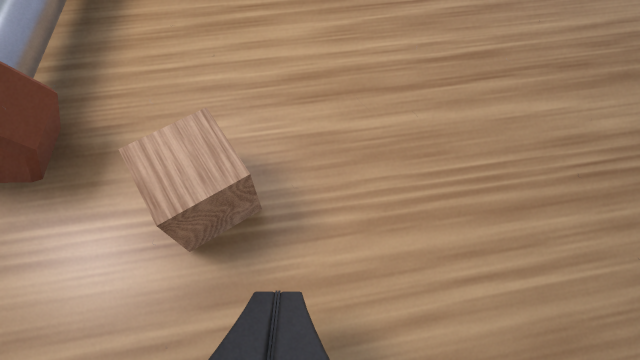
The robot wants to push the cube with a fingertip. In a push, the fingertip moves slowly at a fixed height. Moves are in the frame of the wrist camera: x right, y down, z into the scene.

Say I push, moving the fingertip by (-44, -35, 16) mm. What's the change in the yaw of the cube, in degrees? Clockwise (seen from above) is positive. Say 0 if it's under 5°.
40
